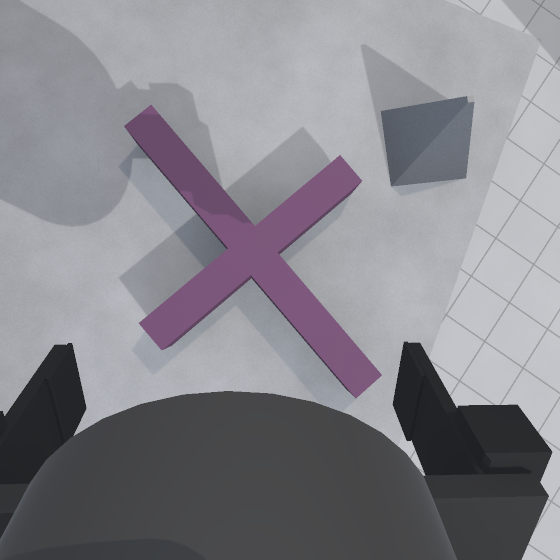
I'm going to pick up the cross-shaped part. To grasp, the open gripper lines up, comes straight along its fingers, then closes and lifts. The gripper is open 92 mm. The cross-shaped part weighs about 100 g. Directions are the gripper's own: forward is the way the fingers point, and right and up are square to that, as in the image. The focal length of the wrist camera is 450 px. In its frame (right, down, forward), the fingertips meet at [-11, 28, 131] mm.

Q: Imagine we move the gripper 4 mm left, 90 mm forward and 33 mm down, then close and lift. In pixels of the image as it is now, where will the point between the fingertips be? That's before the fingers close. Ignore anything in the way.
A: [239, 314]

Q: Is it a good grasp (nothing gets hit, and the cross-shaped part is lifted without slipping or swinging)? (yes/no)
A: no

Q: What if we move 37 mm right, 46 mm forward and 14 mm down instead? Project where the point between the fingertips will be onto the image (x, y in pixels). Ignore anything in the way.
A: [339, 329]

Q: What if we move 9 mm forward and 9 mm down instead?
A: [243, 380]
